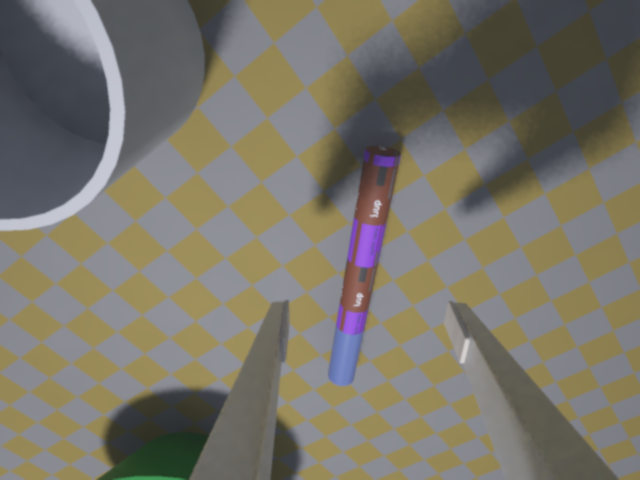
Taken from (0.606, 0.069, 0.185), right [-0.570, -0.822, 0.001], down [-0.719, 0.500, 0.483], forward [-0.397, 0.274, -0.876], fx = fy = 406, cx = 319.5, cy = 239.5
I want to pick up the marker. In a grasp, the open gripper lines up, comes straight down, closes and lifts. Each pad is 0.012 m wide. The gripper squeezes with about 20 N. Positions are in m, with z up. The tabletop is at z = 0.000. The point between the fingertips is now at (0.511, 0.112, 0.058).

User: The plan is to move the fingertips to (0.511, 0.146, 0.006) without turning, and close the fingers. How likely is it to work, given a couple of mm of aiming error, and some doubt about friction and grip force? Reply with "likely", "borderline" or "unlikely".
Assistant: unlikely

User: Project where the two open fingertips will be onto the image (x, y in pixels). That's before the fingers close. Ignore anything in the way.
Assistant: (244, 278) and (361, 279)

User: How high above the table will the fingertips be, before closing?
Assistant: 0.006 m

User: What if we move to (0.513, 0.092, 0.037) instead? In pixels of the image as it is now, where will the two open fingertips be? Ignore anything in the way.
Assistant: (327, 255) and (472, 256)
